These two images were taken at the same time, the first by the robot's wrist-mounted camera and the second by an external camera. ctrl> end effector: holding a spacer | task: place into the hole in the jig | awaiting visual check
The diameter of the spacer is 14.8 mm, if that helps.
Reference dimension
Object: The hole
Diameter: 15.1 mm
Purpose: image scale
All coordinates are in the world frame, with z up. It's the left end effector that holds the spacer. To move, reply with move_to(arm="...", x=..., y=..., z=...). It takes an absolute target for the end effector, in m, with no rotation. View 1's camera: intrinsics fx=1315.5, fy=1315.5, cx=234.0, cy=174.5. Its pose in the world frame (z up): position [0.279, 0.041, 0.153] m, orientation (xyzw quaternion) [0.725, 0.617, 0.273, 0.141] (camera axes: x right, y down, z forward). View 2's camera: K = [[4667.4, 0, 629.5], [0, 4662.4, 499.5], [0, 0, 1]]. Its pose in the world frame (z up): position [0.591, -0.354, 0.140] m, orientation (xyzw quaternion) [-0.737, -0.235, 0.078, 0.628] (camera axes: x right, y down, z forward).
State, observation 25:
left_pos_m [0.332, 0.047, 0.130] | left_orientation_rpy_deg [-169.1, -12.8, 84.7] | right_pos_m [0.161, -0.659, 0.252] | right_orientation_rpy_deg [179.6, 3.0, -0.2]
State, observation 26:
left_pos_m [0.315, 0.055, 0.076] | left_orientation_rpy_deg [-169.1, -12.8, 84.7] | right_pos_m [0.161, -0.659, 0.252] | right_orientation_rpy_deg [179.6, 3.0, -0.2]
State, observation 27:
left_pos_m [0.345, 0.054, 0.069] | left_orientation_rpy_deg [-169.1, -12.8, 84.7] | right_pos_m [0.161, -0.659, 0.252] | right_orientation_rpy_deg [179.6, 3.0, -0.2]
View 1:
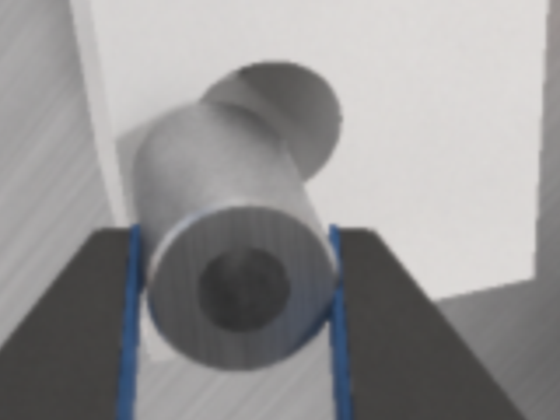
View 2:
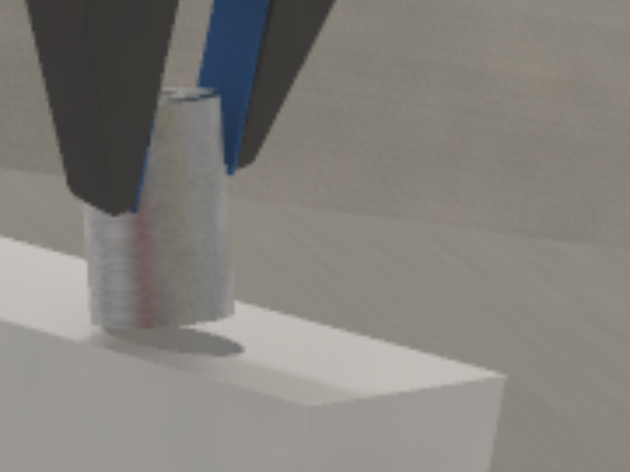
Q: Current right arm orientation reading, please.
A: [179.6, 3.0, -0.2]
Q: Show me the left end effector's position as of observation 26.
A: [0.315, 0.055, 0.076]
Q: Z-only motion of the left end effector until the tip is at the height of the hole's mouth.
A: move_to(arm="left", x=0.345, y=0.054, z=0.066)
